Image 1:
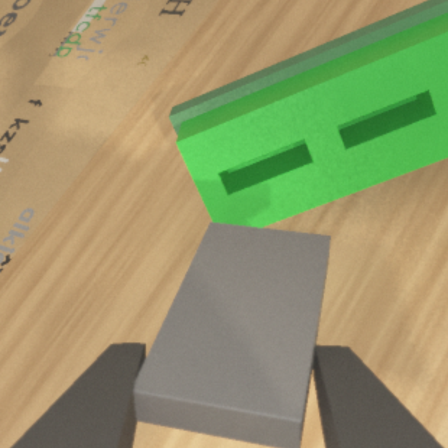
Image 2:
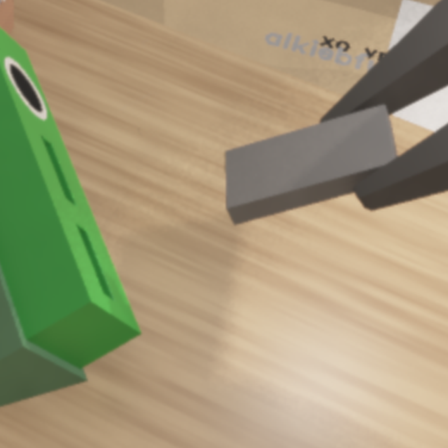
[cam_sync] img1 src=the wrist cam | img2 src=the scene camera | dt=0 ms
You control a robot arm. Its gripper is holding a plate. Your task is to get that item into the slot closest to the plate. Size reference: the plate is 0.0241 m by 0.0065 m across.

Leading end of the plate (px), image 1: (269, 241)
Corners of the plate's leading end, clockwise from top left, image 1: (210, 221), (331, 235), (328, 262), (211, 247)
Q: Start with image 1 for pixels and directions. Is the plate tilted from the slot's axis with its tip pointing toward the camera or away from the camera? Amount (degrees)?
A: Toward, 7 degrees
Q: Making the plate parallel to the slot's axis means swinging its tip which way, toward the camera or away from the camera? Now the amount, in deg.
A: Away, 7 degrees
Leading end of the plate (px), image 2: (229, 187)
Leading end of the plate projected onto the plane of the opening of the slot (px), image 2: (96, 266)
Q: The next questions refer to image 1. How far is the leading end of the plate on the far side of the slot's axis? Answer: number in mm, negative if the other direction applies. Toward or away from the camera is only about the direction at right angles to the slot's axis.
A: 1
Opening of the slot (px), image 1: (265, 168)
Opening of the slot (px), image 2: (94, 261)
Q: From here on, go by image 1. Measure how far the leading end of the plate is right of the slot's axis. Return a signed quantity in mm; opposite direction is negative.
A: -2
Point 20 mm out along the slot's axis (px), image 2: (154, 225)
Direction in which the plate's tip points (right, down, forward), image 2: [-0.90, 0.28, 0.33]
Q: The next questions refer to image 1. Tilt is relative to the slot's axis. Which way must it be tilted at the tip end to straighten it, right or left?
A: left
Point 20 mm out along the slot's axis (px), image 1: (269, 195)
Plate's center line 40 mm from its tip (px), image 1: (223, 393)
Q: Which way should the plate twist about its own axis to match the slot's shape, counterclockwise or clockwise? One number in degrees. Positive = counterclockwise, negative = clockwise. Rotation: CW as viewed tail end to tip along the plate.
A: 23
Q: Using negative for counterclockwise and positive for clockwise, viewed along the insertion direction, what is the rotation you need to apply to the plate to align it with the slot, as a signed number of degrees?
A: -23°
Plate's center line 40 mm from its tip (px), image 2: (373, 146)
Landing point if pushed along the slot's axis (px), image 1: (260, 170)
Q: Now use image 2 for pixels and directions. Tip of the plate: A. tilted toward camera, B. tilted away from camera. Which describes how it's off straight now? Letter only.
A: B
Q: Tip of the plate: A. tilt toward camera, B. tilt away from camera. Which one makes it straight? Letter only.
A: A
